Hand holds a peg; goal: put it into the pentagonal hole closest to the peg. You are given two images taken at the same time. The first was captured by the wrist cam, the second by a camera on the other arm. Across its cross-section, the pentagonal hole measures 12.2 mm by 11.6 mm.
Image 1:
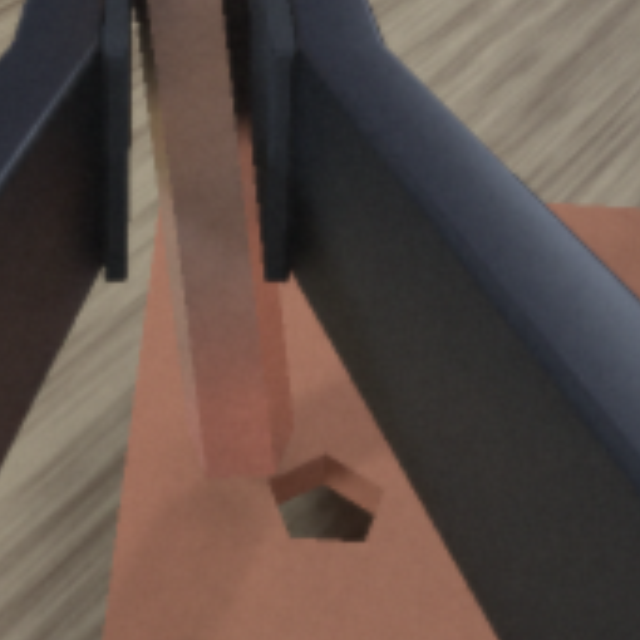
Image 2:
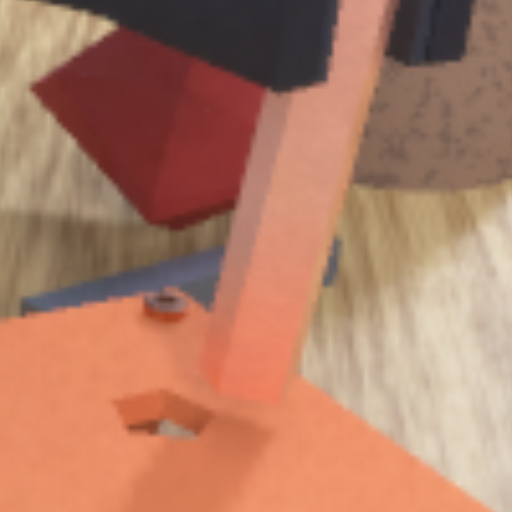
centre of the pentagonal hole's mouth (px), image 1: [326, 500]
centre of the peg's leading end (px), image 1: [241, 441]
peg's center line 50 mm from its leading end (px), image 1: [190, 10]
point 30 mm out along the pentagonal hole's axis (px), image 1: [336, 247]
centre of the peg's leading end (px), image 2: [246, 382]
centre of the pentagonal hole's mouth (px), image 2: [163, 414]
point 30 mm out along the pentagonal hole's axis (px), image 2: [195, 169]
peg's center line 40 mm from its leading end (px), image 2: [334, 43]
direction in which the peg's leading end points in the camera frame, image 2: [-0.15, 0.89, 0.44]
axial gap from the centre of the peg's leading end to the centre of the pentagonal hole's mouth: 3.9 mm
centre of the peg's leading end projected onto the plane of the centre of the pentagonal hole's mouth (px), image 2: [241, 411]
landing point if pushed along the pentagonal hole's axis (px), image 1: [240, 472]
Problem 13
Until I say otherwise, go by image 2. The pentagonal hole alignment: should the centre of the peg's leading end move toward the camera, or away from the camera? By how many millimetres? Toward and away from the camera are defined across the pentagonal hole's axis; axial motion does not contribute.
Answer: toward, 3.3 mm
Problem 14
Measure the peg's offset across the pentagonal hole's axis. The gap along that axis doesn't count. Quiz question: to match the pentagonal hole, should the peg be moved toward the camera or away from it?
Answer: Toward it
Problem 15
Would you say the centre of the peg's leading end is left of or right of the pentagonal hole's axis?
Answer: right
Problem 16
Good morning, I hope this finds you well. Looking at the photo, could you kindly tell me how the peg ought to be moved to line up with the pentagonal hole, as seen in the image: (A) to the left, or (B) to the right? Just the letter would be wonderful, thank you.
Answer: A
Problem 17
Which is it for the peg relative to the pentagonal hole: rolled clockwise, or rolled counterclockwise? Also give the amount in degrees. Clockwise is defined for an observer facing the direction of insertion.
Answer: counterclockwise, 2°
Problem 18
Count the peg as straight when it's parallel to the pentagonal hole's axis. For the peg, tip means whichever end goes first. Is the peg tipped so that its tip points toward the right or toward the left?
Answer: Its tip points toward the left.
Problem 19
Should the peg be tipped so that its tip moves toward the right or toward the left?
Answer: Its tip should move toward the right.
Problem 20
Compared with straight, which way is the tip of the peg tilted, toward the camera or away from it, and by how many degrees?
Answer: Toward the camera, 4°
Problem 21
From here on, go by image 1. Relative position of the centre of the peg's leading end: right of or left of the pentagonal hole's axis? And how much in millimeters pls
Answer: left, 9.0 mm
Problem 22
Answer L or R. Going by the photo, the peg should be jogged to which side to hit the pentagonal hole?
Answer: R
